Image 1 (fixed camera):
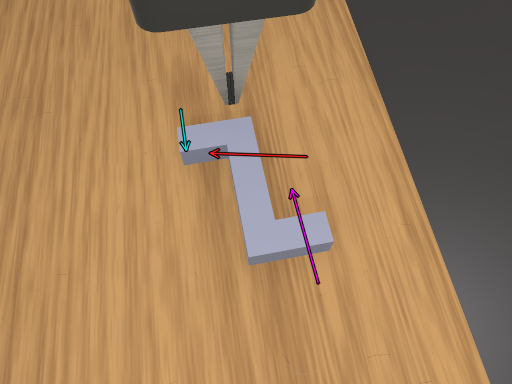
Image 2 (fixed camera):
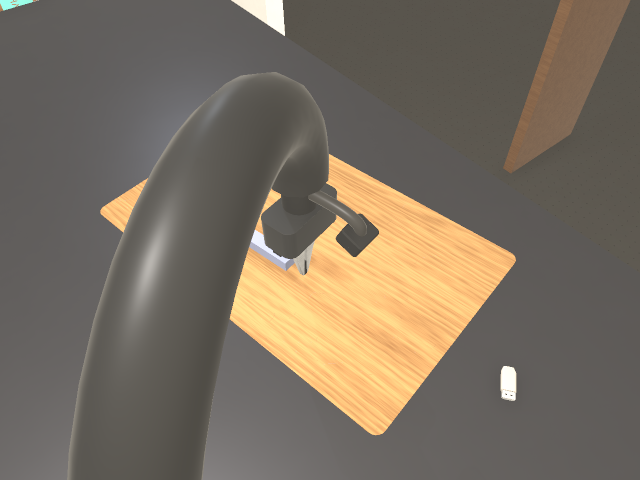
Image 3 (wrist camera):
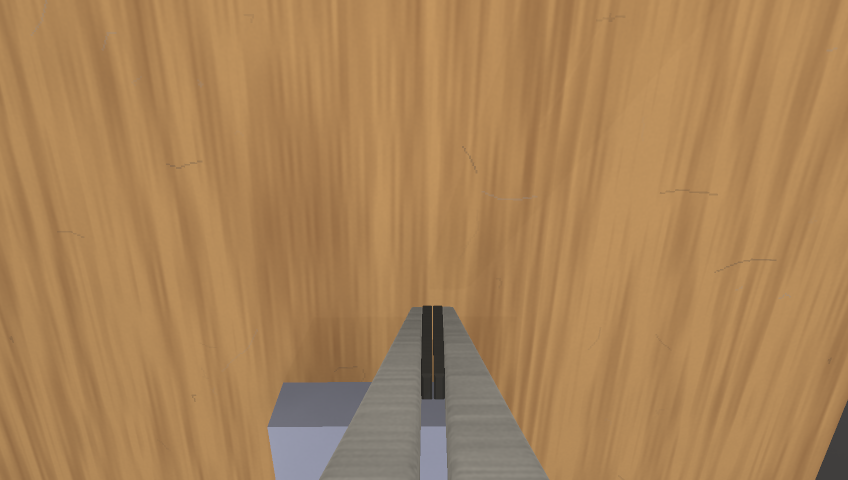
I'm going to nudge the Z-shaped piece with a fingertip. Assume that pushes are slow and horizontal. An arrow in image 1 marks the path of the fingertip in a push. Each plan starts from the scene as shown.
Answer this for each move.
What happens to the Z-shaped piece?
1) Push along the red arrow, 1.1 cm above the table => It slides, and turns counterclockwise by about 30° (seen from above).
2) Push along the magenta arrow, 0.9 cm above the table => It slides, and turns counterclockwise by about 15° (seen from above).
